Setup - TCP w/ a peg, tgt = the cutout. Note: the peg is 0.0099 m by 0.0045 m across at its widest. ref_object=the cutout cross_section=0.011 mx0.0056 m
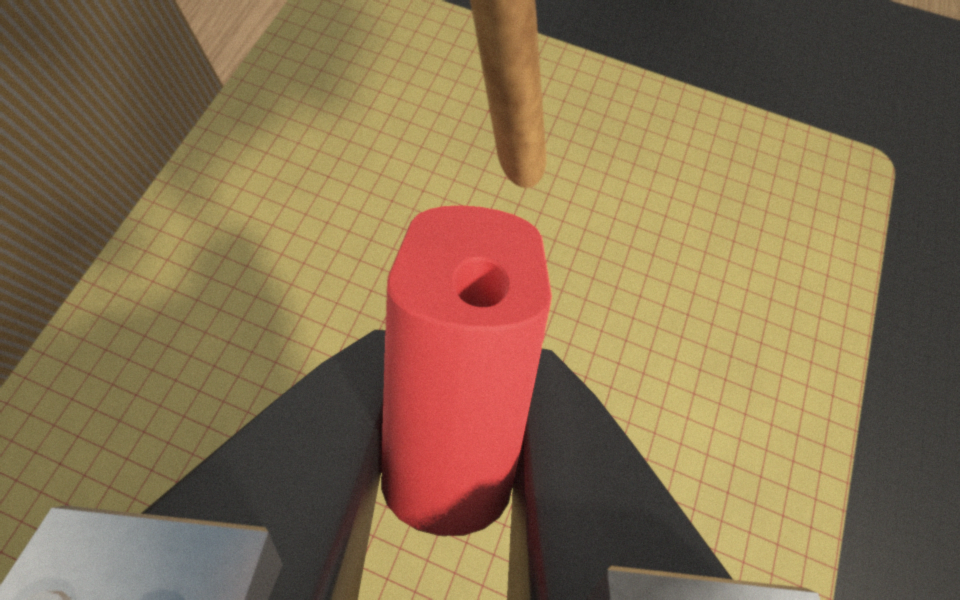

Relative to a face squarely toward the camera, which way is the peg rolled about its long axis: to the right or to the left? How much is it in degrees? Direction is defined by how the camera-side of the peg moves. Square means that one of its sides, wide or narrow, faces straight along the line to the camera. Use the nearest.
right, 4.0°
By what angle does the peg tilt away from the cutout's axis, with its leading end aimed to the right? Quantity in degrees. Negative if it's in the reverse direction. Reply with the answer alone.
12.5
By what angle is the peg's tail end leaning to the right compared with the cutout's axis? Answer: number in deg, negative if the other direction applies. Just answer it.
-12.5
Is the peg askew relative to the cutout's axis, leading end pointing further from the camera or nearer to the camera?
further
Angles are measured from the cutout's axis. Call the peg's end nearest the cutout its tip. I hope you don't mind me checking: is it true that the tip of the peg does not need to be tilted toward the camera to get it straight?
No
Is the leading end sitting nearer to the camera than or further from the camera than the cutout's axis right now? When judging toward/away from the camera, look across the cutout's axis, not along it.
further
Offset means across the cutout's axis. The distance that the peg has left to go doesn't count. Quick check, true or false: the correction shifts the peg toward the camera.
True
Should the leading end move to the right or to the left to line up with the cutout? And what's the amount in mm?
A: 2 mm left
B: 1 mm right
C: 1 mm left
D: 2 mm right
A
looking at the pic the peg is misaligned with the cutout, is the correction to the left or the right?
to the left
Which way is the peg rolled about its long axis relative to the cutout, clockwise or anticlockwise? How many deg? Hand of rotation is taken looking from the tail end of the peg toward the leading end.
anticlockwise, 8.2°
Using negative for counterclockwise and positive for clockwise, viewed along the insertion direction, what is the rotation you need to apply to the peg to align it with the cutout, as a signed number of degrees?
+8.2°
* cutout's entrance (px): (481, 280)
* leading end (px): (520, 150)
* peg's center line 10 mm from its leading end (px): (508, 53)
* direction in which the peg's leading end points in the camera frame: [0.17, 0.52, 0.84]
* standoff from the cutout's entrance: 14 mm
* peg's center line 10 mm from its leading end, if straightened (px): (538, 32)
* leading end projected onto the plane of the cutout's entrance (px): (501, 279)
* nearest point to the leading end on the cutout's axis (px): (498, 149)
